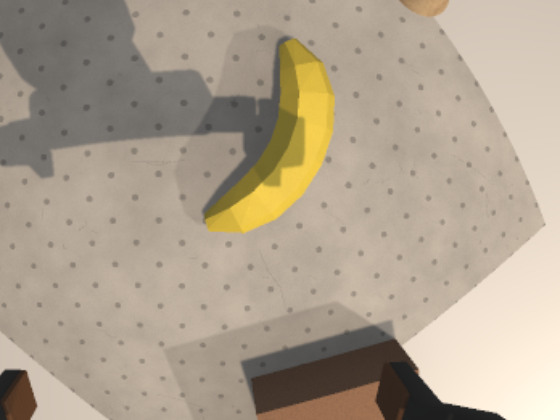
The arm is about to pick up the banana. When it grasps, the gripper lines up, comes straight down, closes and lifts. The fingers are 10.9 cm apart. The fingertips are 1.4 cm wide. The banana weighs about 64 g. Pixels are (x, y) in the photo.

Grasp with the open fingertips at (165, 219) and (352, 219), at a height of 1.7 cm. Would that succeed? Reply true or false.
false
